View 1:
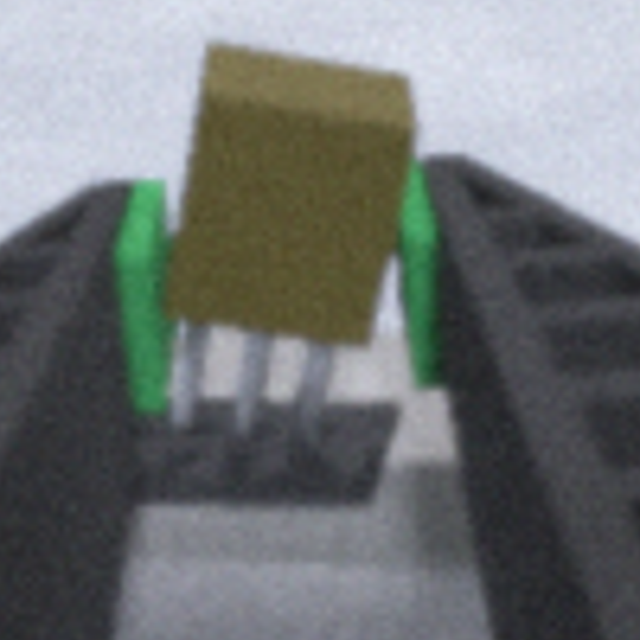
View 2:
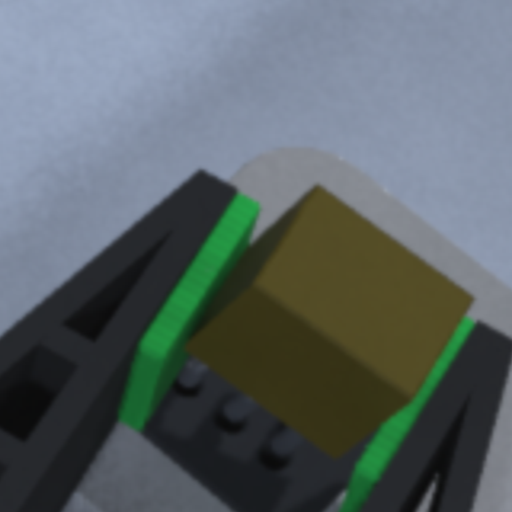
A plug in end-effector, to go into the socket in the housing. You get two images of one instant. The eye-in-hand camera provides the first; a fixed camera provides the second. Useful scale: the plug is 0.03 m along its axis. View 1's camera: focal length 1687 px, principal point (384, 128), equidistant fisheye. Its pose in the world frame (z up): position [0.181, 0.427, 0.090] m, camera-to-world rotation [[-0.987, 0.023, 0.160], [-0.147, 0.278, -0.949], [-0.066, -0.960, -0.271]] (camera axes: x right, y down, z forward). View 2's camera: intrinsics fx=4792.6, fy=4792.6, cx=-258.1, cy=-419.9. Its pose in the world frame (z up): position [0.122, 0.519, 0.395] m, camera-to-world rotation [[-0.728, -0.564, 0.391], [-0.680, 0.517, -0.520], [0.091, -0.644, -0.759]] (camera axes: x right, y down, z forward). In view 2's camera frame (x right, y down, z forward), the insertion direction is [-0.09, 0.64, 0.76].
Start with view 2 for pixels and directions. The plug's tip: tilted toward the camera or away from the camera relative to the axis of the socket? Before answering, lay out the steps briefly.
Tip at (249, 388)
20 mm back along its center line: (326, 323)
If it were straight, that would be at (289, 267)
The difference has a component of 35.6 px toward the camera
At about 9.81 px/mm, that's 35.6 / 9.81 = 3.6 mm
Its tail end leans asin(3.6 / 20) = 10° that way, so its tip points away from the camera
Answer: Away

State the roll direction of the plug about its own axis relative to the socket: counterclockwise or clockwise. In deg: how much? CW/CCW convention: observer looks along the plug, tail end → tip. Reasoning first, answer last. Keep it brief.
Across its tip, its midline runs from (195, 349) to (302, 426)
Matched to the socket, that would run from (203, 339) to (294, 436)
So it's rolled about 12° counterclockwise
Answer: 12° counterclockwise

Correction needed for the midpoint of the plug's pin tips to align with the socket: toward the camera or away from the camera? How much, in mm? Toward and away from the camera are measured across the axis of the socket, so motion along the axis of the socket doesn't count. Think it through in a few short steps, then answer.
View 2: tip at (249, 388), socket at (248, 401)
View 1: tip at (246, 411), socket at (252, 442)
Let g be the gap along the axis, d the offset away from view 2's camera, and s the offset to the right in view 2
s ≈ -0.3 mm
In view 2 it looks 1.1 mm out along the axis: 0.54 g + 0.84 d = 1.1
In view 1 it looks 2.7 mm out along the axis: 0.9 g + 0.43 d + 0.06 s = 2.7
Solving: g = 3.5 mm, d = -0.9 mm
Answer: 0.9 mm away

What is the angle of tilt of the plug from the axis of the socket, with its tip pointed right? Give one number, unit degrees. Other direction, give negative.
-13
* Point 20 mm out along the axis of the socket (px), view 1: (229, 217)
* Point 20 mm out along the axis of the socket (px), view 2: (288, 282)
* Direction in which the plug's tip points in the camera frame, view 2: [-0.23, 0.42, 0.88]
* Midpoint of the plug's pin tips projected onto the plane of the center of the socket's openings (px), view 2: (242, 407)
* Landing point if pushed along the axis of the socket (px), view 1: (250, 447)
